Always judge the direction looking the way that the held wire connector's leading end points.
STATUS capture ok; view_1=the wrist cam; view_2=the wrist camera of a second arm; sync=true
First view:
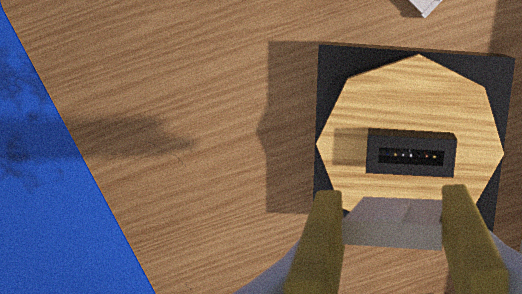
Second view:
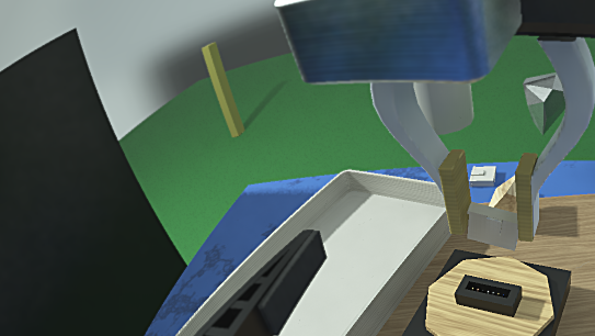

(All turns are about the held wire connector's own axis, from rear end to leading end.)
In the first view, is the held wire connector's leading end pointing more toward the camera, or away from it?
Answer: away
